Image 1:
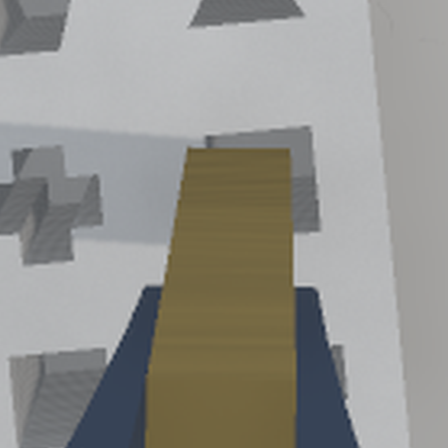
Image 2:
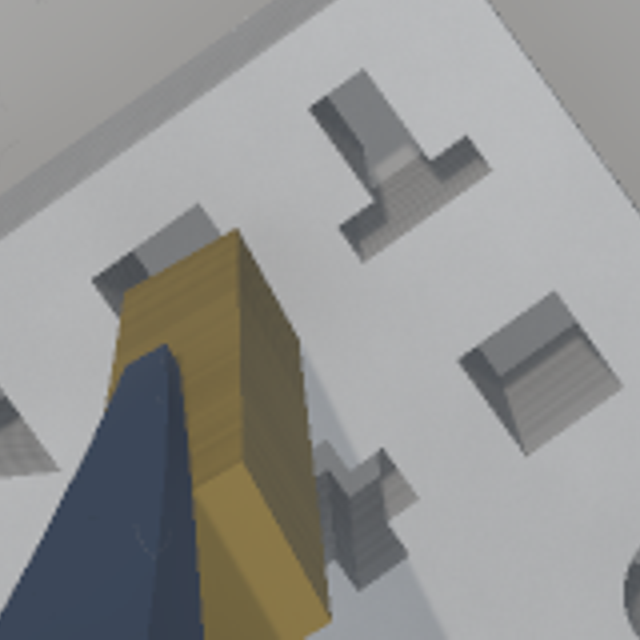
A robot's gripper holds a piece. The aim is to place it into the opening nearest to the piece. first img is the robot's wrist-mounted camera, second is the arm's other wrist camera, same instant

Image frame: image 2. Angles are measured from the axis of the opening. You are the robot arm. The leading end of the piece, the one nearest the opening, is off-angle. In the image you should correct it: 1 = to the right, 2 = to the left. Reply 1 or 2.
1

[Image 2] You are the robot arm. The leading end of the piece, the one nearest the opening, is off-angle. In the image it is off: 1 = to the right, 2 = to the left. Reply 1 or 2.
2

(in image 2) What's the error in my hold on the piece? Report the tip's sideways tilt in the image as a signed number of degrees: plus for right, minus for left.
-2°

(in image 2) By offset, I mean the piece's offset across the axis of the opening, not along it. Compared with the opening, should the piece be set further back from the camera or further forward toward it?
Further forward

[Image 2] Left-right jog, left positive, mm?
4.6 mm

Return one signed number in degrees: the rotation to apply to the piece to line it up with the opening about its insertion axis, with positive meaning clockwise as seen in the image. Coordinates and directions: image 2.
-7

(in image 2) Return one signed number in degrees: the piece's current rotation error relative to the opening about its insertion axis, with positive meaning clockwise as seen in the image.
7

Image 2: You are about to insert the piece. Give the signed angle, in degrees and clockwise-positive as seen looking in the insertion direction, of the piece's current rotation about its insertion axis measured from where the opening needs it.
+7°

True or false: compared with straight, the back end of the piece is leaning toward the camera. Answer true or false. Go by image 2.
true

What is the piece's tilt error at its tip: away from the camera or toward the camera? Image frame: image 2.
The tip is off by 2° away from the camera.
